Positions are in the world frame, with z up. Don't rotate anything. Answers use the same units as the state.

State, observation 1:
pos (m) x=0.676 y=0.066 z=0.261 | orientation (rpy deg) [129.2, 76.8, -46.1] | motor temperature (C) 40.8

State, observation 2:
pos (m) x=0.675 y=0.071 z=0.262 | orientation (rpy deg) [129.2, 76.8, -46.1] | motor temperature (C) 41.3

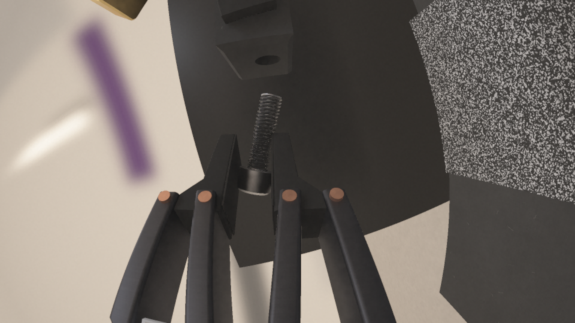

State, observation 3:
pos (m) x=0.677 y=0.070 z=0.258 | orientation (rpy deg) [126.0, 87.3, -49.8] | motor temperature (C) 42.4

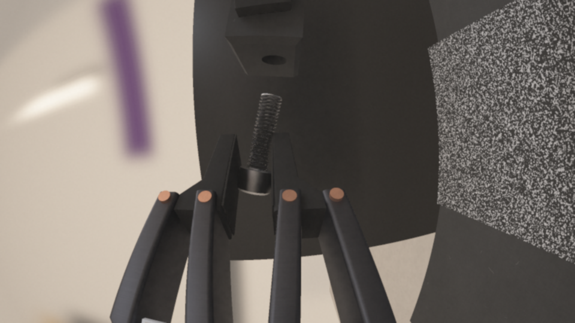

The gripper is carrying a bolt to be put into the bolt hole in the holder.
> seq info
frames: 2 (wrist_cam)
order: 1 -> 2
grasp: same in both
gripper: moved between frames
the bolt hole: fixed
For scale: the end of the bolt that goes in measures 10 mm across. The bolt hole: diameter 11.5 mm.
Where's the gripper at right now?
x=0.677 y=0.070 z=0.258
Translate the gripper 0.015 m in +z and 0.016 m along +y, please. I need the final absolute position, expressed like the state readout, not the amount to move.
x=0.677 y=0.086 z=0.273
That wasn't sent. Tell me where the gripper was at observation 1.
x=0.676 y=0.066 z=0.261
